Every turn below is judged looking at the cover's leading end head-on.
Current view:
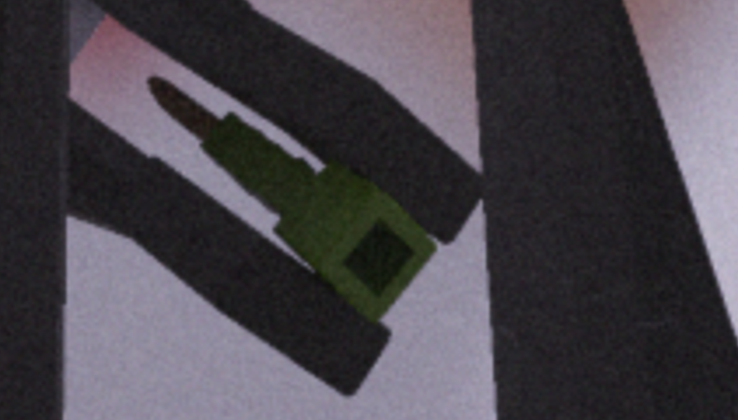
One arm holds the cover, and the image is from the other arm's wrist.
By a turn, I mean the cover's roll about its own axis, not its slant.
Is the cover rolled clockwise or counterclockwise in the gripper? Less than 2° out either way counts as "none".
clockwise

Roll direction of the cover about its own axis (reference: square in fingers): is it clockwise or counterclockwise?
clockwise
